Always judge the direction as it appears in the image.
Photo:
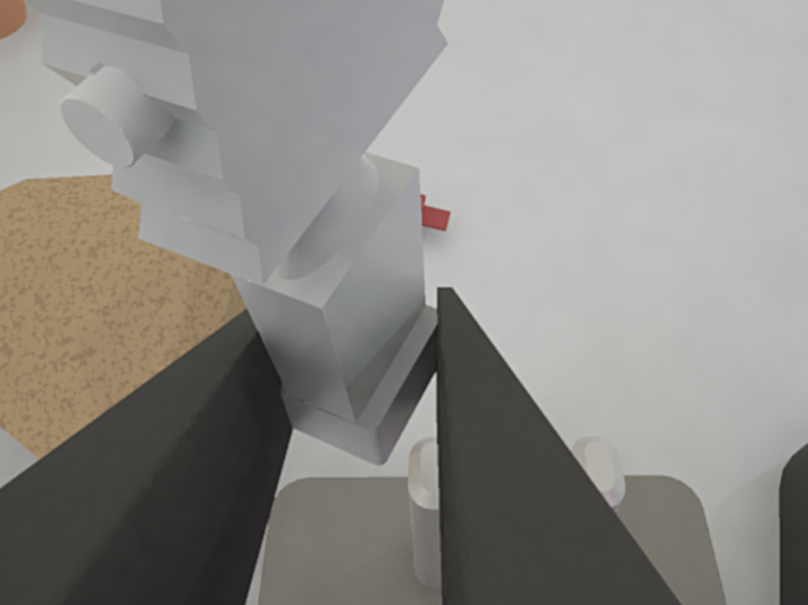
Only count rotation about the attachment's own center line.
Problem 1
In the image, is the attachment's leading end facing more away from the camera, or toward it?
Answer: Away
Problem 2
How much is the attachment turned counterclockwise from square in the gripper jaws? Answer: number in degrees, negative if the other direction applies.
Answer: -26
